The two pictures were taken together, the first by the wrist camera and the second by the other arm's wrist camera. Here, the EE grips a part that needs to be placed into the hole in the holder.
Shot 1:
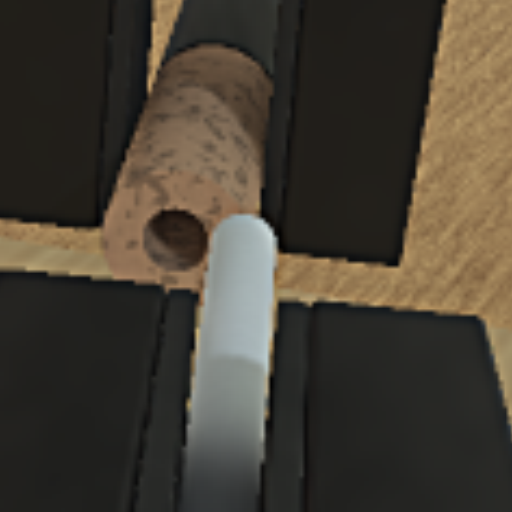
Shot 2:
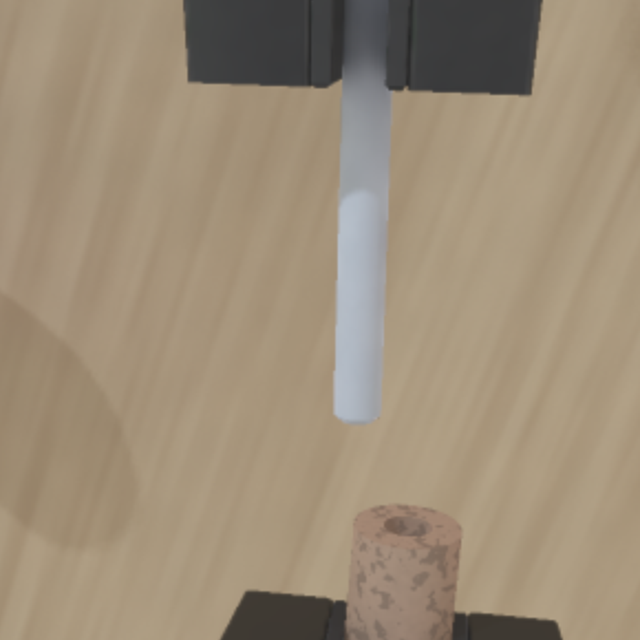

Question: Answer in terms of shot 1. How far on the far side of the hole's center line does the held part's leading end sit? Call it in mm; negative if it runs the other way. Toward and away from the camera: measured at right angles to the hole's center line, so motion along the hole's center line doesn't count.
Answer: -6.7
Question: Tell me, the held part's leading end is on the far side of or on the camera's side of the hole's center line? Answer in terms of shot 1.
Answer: Camera's side
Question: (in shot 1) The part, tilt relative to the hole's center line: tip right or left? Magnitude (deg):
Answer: Left, 2.6 degrees
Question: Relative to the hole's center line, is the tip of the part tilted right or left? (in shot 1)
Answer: Left
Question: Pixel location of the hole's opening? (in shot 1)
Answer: (175,240)
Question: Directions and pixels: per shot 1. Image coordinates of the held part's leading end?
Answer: (243,240)
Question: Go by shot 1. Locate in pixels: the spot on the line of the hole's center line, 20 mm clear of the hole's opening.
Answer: (139,368)
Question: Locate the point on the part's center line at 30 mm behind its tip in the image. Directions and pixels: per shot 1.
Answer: (221,471)
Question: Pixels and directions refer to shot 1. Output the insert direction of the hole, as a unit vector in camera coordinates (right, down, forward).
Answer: [0.09, -0.22, 0.97]
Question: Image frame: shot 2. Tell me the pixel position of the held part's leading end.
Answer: (357,419)
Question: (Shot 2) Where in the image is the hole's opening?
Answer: (408,526)
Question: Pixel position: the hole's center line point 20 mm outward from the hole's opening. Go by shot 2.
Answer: (426,326)
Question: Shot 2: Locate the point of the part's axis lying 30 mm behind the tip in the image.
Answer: (367,76)
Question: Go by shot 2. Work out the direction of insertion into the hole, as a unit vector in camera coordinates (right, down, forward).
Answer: [-0.08, 0.96, 0.27]
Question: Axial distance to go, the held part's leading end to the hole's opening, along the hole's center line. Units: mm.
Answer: 12.4 mm
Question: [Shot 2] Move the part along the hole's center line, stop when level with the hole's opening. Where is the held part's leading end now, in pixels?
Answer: (347,546)
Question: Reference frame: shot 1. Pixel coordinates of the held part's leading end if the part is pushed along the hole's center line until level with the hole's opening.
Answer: (258,169)
